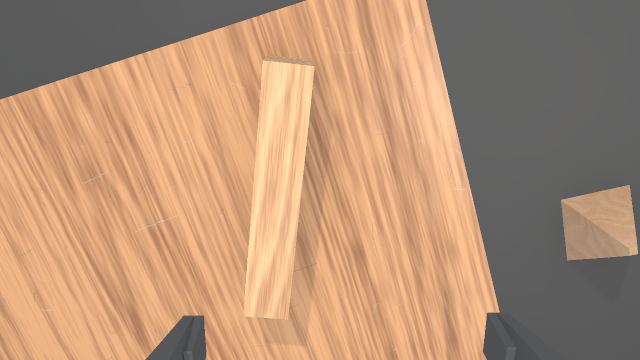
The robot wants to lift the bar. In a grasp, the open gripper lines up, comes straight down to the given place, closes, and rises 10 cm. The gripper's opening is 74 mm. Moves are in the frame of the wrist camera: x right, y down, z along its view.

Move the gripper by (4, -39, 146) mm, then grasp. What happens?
A finger hits the bar on the way in.

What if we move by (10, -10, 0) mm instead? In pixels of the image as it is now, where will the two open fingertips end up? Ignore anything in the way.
(241, 295) and (520, 293)

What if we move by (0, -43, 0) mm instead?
(205, 170) and (484, 169)
